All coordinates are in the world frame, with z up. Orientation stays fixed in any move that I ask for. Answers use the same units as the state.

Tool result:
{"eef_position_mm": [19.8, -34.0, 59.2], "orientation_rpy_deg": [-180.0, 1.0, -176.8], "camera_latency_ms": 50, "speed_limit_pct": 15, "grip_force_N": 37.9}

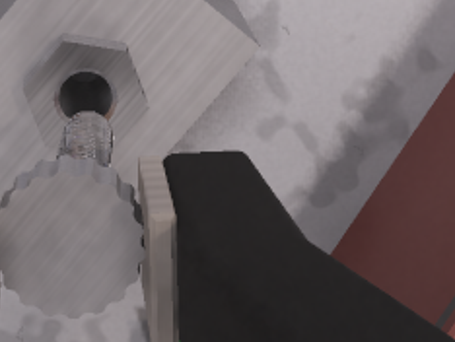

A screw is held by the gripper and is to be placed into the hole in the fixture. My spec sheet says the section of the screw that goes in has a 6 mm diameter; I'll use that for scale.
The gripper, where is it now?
[19.8, -34.0, 59.2]
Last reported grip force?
37.9 N
